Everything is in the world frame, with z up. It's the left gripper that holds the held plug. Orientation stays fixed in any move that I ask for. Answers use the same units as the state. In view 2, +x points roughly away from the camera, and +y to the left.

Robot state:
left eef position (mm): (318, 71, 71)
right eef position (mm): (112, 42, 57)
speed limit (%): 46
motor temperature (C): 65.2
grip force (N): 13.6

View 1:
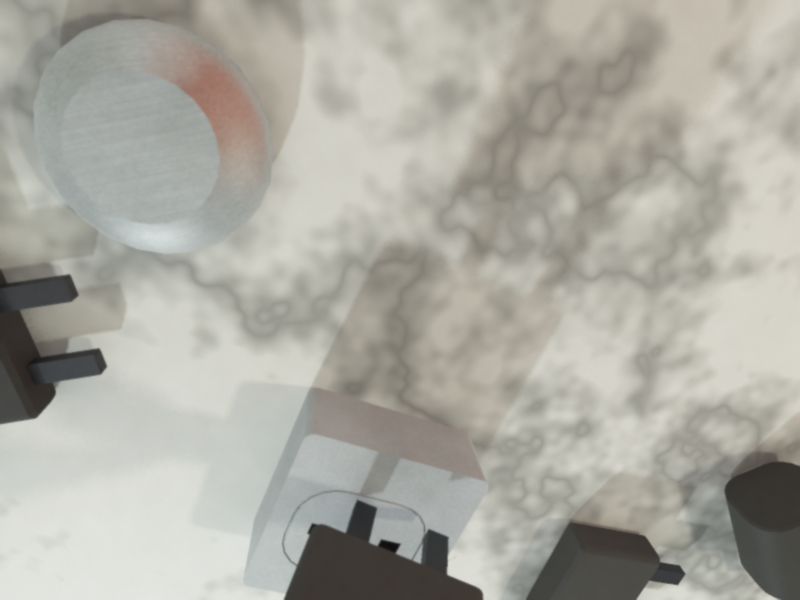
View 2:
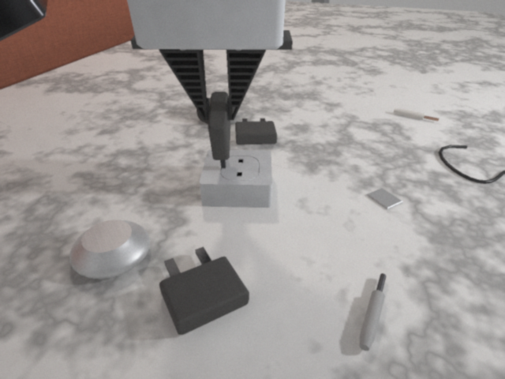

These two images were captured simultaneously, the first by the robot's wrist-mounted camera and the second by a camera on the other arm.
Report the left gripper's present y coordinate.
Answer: 71 mm
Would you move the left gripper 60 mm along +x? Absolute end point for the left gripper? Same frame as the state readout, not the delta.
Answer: (378, 71, 71)
